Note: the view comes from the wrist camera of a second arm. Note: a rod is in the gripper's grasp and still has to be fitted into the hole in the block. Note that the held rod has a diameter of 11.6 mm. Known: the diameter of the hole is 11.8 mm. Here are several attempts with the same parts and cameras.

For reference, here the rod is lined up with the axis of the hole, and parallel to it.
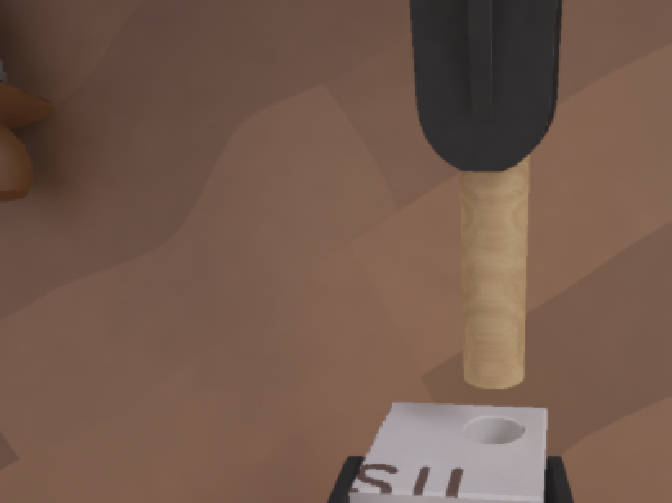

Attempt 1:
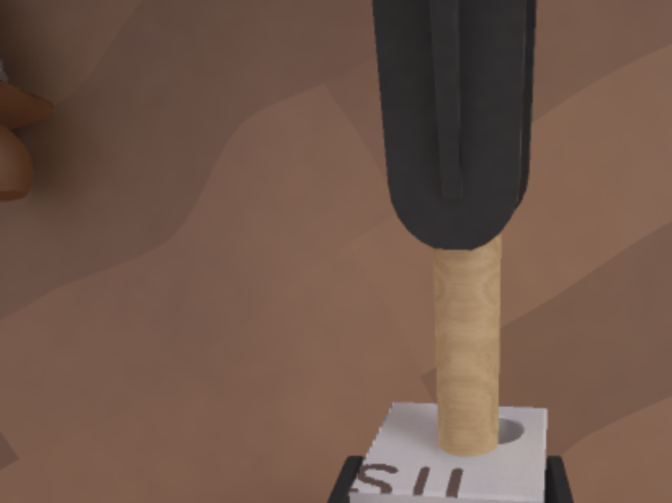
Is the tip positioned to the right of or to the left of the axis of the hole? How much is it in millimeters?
Left, 5 mm
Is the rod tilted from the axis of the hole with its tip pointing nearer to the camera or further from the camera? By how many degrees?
Nearer, 4 degrees
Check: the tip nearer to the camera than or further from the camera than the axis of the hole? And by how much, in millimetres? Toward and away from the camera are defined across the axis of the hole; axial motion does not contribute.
Nearer, 7 mm
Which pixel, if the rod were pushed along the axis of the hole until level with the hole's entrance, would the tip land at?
(468, 445)
